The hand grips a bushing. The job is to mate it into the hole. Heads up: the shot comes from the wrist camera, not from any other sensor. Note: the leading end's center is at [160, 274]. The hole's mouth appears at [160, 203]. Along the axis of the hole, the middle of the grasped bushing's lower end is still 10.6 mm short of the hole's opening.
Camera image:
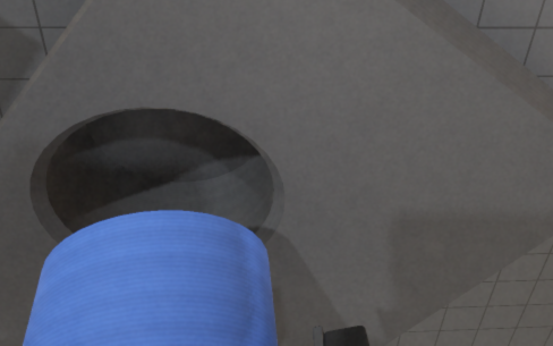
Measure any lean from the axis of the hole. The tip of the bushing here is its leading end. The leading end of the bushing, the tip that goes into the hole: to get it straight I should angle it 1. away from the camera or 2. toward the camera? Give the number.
1
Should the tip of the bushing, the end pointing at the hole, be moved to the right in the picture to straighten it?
Yes
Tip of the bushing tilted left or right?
Left
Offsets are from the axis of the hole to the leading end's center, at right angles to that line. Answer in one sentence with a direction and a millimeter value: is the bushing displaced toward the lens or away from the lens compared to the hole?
It is displaced 4.4 mm away from the lens.
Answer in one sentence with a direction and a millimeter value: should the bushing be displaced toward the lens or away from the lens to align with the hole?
It should be displaced 4.4 mm toward the lens.
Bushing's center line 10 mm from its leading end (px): [155, 339]
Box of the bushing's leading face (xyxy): [41, 210, 268, 325]
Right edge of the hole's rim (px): [271, 217]
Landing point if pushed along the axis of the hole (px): [169, 220]
